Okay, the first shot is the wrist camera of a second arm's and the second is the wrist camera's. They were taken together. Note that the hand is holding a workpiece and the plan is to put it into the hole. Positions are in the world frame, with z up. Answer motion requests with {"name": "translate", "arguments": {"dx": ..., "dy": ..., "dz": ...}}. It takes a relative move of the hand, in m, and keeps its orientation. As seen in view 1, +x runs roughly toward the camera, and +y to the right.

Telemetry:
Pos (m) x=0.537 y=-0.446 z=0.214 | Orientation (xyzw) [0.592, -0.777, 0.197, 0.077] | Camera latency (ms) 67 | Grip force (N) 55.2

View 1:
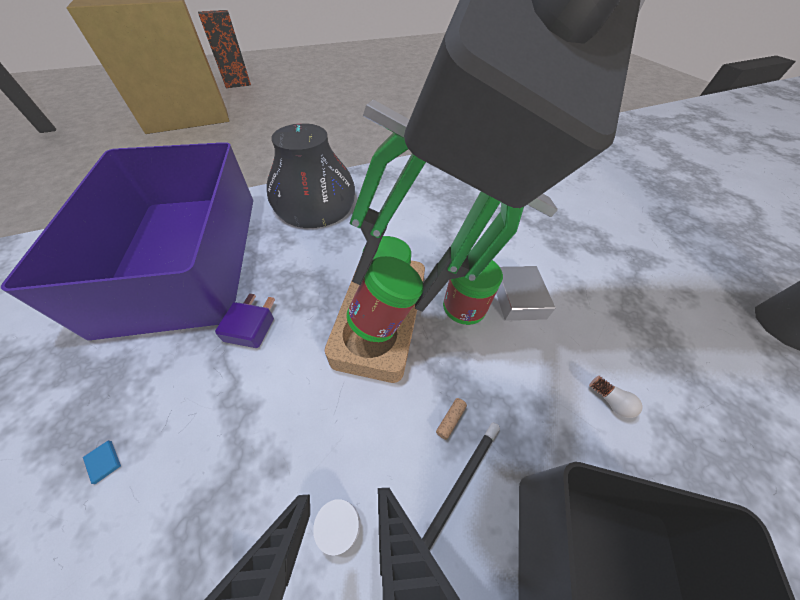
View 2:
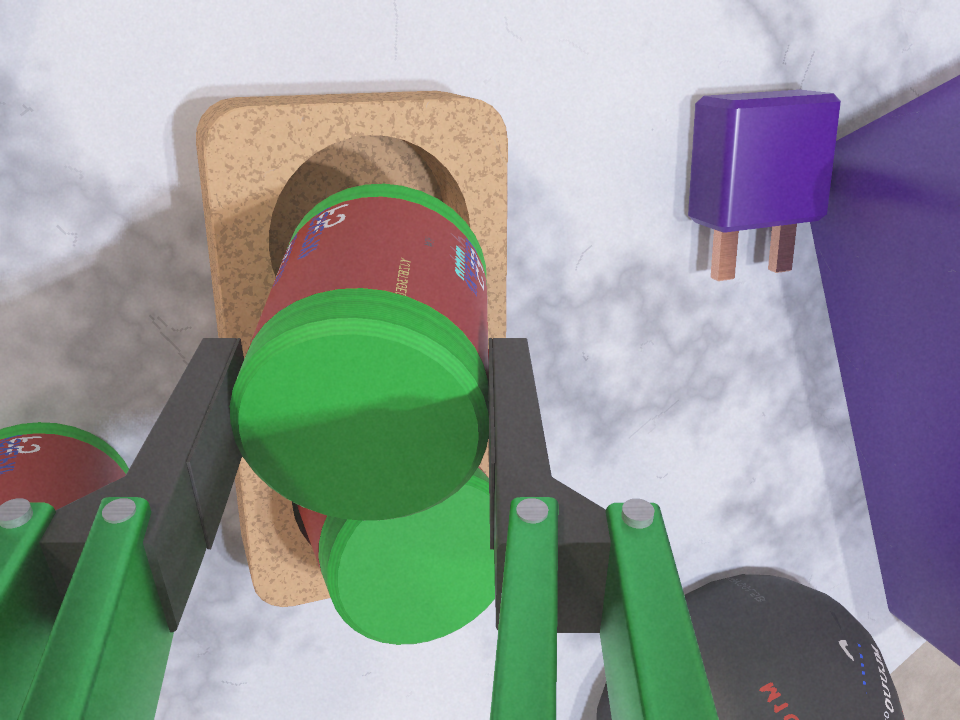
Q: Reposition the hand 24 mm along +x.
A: {"name": "translate", "arguments": {"dx": 0.024, "dy": 0.000, "dz": 0.000}}

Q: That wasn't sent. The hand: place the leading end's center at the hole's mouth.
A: {"name": "translate", "arguments": {"dx": 0.005, "dy": -0.001, "dz": -0.011}}
